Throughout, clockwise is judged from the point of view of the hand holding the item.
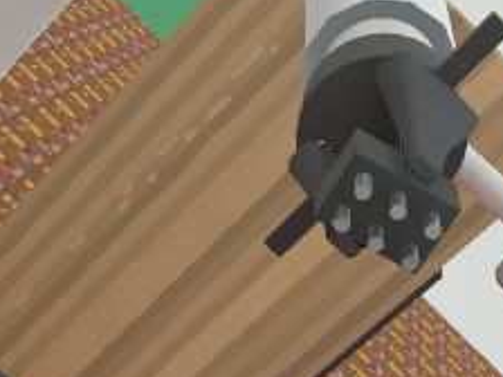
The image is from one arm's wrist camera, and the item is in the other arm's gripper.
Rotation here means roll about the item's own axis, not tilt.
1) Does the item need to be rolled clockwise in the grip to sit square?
No
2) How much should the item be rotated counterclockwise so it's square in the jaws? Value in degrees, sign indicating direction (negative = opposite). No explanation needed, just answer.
12
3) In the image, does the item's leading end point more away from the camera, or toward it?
Toward
